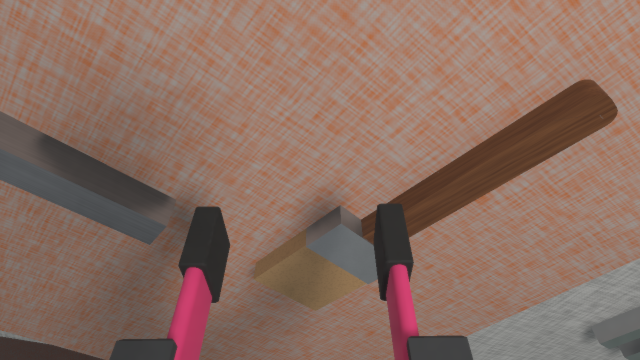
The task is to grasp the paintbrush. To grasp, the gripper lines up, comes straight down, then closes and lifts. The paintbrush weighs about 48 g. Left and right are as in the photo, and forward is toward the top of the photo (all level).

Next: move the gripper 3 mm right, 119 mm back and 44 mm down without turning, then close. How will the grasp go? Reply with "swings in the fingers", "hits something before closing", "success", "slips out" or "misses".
slips out

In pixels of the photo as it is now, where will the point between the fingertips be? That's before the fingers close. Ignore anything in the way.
(313, 296)

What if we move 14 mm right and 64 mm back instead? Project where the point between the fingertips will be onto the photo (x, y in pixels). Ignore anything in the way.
(335, 315)

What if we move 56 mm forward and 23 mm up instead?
(288, 142)

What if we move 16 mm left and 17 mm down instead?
(262, 193)

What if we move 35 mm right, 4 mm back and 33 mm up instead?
(407, 311)

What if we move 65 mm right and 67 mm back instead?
(441, 317)

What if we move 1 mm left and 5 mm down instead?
(298, 215)

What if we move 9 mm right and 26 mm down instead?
(325, 178)

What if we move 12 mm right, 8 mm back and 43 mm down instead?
(330, 166)
